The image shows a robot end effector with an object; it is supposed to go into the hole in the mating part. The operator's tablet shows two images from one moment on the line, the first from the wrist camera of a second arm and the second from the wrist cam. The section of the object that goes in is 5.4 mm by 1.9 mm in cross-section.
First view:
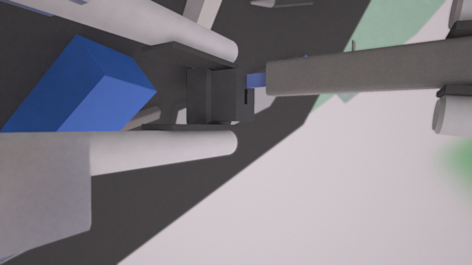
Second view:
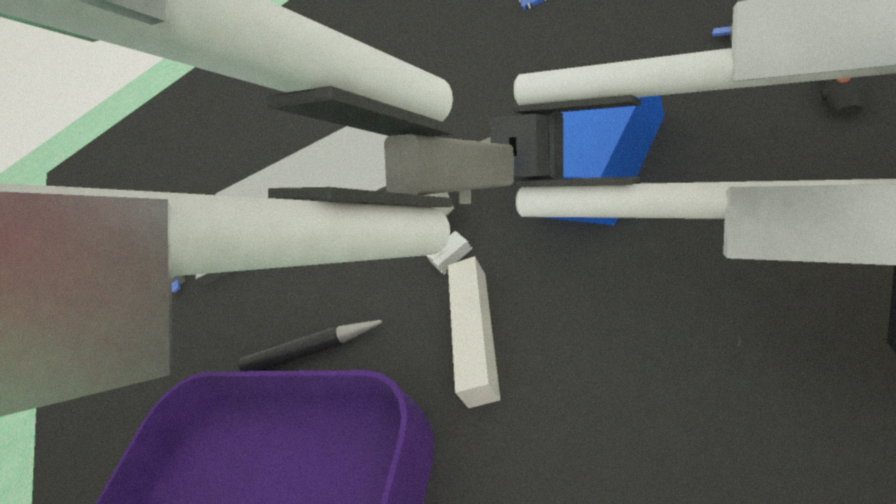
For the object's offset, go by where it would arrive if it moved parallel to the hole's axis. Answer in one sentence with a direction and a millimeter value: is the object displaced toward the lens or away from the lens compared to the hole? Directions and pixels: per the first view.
It is displaced 1 mm away from the lens.
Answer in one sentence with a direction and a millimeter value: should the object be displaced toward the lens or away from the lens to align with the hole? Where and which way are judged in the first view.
It should be displaced 1 mm toward the lens.
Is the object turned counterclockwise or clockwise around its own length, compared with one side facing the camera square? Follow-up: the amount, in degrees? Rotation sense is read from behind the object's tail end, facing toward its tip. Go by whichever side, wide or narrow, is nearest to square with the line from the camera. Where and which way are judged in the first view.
Unclear from this view: probably between 18 degrees clockwise and 17 degrees counterclockwise. A closer look or another angle would help.
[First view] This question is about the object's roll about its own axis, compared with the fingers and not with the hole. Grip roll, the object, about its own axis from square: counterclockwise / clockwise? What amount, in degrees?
1 degree counterclockwise
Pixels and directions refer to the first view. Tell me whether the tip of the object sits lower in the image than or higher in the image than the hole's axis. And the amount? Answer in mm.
6 mm higher
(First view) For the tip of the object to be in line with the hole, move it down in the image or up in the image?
Down
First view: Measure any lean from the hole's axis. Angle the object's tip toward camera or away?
toward
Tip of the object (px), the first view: [248, 81]
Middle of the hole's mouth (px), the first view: [245, 96]
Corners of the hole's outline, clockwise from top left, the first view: [244, 88], [247, 89], [247, 104], [244, 103]
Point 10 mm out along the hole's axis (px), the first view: [268, 95]
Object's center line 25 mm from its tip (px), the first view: [306, 76]
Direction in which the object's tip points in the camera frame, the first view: [-0.82, -0.03, 0.58]
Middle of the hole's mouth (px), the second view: [512, 146]
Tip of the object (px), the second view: [511, 165]
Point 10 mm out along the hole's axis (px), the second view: [500, 146]
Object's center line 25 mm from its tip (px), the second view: [485, 165]
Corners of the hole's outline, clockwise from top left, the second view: [509, 137], [516, 136], [516, 155], [509, 156]
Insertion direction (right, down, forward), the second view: [0.51, -0.15, 0.85]
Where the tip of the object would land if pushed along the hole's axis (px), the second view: [512, 165]
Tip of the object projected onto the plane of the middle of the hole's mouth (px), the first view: [246, 81]
